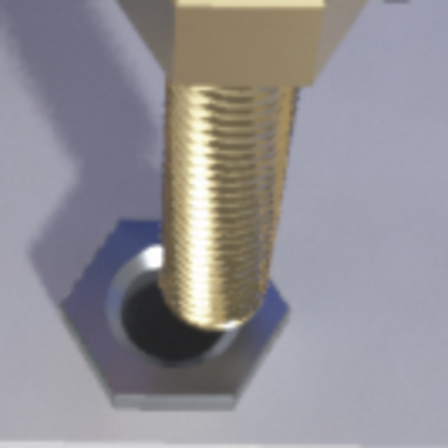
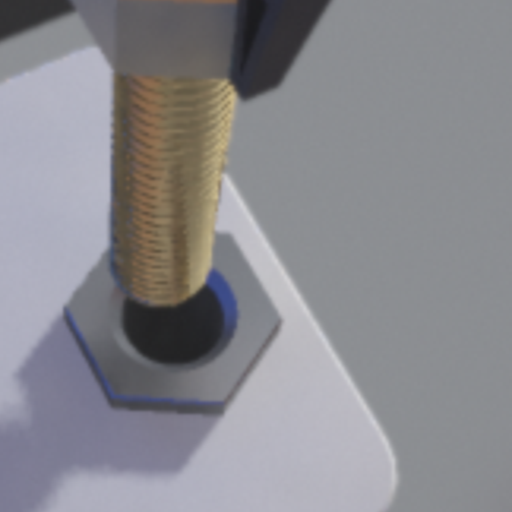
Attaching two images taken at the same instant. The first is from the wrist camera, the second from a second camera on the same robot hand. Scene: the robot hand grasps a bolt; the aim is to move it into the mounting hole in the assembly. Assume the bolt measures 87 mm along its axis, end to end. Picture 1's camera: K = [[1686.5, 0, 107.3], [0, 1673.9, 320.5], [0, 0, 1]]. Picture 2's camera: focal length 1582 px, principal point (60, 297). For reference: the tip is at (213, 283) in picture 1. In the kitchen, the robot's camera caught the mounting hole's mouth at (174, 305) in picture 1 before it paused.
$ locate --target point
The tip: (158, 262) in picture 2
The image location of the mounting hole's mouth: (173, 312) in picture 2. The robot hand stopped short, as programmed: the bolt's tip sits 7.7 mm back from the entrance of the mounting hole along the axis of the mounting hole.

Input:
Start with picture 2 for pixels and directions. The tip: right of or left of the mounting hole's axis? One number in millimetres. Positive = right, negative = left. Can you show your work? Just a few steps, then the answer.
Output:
Tip at (158, 262), mounting hole at (173, 312)
Gap along the axis ≈ 7.7 mm
Pushed straight in, it lands at (156, 284)
Its miss has a component of 19.3 px left
Scale that way ≈ 6.32 px/mm
Offset = 19.3 / 6.32 = 3.1 mm
Final answer: -3.1
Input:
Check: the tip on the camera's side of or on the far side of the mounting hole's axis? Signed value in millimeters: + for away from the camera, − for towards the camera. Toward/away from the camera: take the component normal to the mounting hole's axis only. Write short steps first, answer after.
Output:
Picture 2: tip at (158, 262), mounting hole at (173, 312)
Picture 1: tip at (213, 283), mounting hole at (174, 305)
Let g be the gap along the axis, d the offset away from picture 2's camera, and s the offset to the right in picture 2
s ≈ -3.1 mm
In picture 2 it looks 7.4 mm out along the axis: 0.42 g + 0.91 d + 0.01 s = 7.4
In picture 1 it looks 3.6 mm out along the axis: 0.44 g - 0.46 d - 0.77 s = 3.6
Solving: g = 7.6 mm, d = 4.6 mm
Final answer: +4.6
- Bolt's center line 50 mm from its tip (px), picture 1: (231, 96)
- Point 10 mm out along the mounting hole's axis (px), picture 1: (176, 276)
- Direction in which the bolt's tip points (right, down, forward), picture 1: [0.02, 0.43, 0.90]
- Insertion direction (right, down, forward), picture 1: [0.02, 0.43, 0.90]
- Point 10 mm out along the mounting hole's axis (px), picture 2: (176, 284)
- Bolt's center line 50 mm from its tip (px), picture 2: (174, 86)
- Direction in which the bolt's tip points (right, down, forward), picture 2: [0.02, 0.43, 0.90]
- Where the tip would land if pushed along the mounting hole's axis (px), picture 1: (211, 305)
